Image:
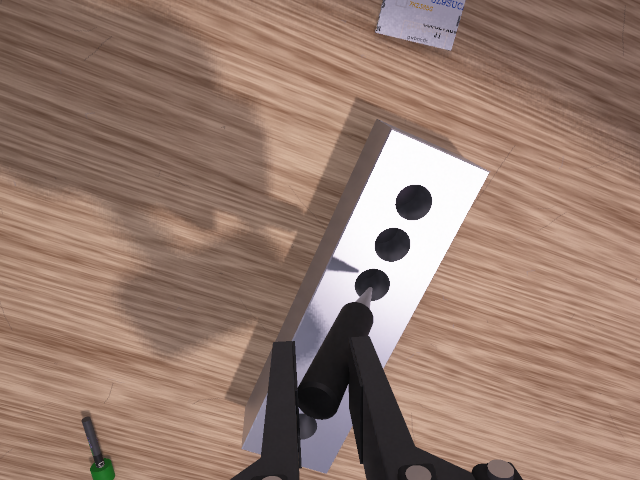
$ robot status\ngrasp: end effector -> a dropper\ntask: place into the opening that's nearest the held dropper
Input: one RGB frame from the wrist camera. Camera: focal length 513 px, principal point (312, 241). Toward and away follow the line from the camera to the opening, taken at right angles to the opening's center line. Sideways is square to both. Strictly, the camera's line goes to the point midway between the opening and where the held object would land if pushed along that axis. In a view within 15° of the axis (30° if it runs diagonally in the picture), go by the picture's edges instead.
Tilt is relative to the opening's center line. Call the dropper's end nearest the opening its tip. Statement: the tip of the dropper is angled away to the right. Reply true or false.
true
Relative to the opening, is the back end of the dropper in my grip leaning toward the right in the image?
No
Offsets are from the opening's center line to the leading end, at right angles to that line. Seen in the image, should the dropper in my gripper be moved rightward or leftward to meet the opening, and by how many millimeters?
Rightward, 1 mm
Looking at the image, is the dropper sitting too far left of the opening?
Yes
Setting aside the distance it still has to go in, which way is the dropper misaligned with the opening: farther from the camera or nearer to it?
Nearer
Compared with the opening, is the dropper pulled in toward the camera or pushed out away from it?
Pulled in
